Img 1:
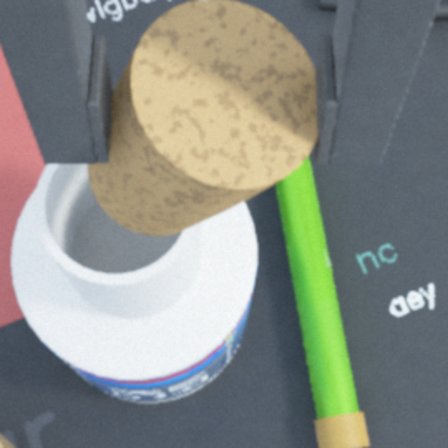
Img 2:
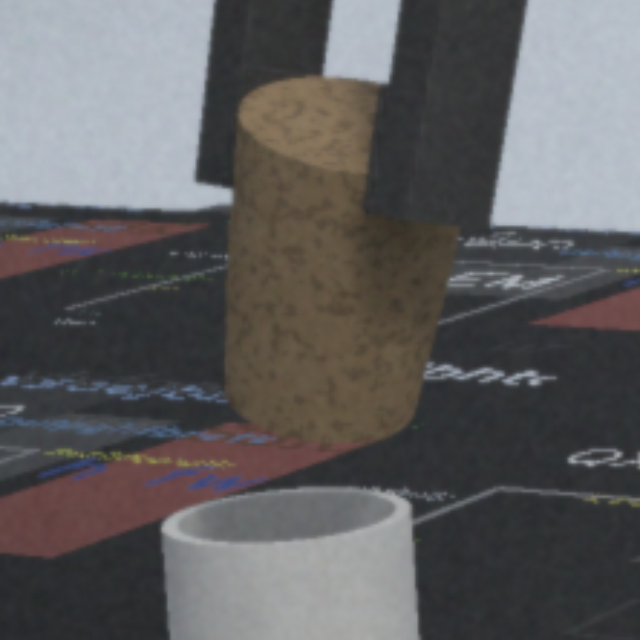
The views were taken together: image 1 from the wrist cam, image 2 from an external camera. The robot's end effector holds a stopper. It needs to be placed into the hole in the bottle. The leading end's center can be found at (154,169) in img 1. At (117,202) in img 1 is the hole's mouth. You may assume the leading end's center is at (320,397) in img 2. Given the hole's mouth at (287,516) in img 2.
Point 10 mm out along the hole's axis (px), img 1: (112,187)
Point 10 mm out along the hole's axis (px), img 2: (281,437)
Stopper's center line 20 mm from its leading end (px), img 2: (341,251)
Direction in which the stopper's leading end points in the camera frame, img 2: [-0.22, 0.90, 0.38]
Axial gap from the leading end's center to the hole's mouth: 15.9 mm
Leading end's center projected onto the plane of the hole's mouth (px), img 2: (329,523)
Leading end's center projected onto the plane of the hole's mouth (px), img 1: (158,195)

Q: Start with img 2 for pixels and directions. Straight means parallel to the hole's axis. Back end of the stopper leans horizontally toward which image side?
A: Right

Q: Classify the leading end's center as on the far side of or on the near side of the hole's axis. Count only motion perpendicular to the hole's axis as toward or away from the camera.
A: Near side

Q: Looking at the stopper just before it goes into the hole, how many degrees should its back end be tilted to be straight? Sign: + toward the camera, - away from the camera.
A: -17°

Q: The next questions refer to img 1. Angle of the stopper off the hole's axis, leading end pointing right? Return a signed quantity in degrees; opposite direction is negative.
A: -19

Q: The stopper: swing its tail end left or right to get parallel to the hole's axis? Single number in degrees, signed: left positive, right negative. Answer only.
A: 19
